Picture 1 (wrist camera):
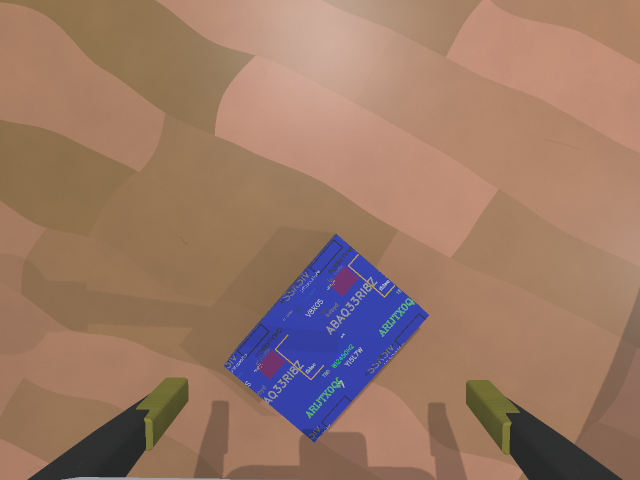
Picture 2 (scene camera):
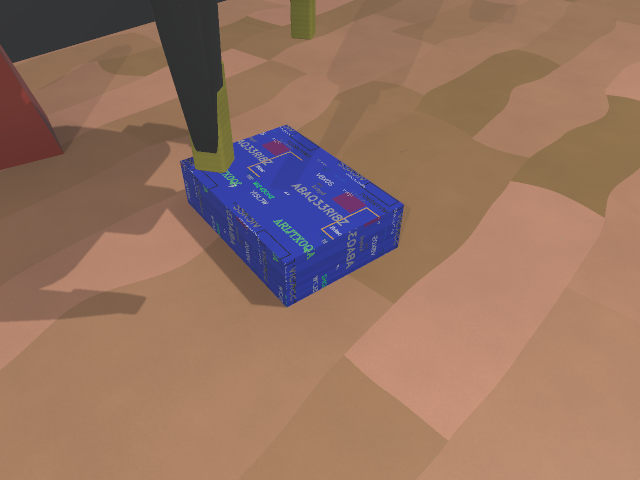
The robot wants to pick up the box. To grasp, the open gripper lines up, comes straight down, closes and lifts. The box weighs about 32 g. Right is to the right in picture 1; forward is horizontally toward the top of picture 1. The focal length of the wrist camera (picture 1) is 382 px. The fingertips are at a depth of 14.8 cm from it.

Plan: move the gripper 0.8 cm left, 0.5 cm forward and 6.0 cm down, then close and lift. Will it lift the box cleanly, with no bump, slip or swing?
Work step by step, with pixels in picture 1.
Open fingertips: (213, 331) and (410, 332)
Their height above the table: 0.9 cm
Way in: clear.
The fingers overlap it by 1.5 cm from their tips.
Width at the pads: 7.9 cm
Once gripped, the pads press on it about 25° from head-on.
Weight: about 32 g
Center of mass: (325, 333), 0.1 cm horizontally from the middle of where it's gripped
The pads can hold that.
Answer: Yes.

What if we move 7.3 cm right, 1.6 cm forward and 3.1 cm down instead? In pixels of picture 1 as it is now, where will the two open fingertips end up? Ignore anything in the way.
(369, 328) and (602, 329)

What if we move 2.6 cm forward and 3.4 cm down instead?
(213, 303) and (440, 304)

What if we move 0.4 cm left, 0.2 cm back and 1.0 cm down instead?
(188, 382) and (446, 384)

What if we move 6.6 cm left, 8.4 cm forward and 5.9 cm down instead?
(103, 186) and (303, 186)

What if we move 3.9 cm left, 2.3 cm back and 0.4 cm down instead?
(98, 440) and (362, 443)
